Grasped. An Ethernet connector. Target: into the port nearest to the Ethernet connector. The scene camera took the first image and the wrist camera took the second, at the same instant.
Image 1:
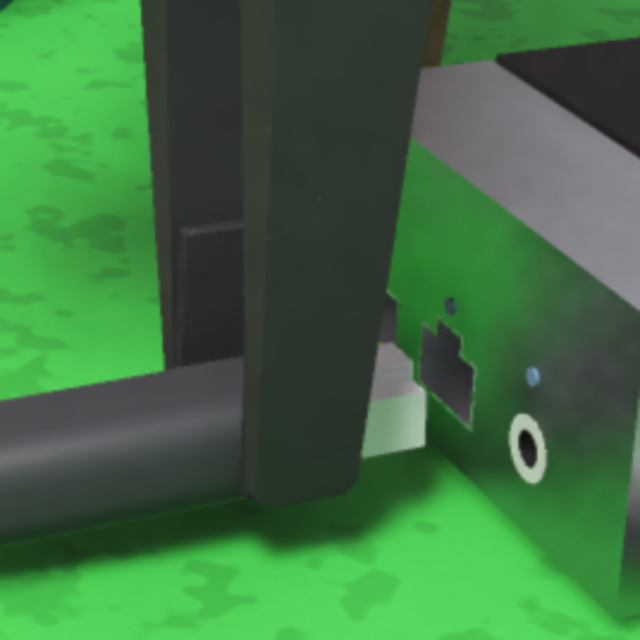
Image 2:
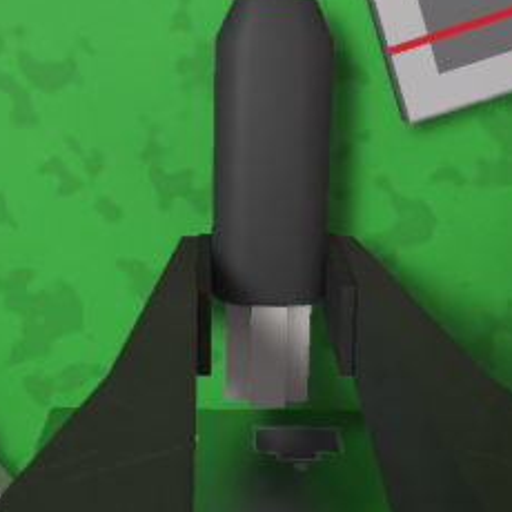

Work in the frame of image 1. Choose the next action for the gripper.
Move the Ethernet connector 1.6 mm up in the image and 4.7 mm away from the camera. Then push it straight in.
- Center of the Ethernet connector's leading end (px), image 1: (402, 396)
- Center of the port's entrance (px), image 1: (446, 374)
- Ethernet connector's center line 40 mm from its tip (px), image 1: (58, 461)
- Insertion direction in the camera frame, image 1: [0.94, -0.13, 0.31]
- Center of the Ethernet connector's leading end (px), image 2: (264, 392)
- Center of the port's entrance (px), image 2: (297, 439)
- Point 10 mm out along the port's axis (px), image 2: (298, 376)
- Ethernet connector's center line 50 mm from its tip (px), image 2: (274, 44)
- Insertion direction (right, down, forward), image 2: [0.00, 0.97, 0.25]
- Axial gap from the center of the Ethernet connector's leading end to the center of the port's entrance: 8.0 mm
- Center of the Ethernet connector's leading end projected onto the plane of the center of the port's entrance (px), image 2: (264, 442)
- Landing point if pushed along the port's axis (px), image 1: (467, 385)

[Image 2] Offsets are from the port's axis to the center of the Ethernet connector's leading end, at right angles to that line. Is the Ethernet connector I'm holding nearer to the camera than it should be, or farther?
It's nearer than it should be.

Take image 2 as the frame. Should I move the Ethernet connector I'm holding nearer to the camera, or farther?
I should move it farther.

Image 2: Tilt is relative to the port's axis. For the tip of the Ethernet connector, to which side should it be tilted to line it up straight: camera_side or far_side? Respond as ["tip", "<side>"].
["tip", "far_side"]

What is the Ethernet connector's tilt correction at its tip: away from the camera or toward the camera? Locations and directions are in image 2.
The tip needs 2° away from the camera.
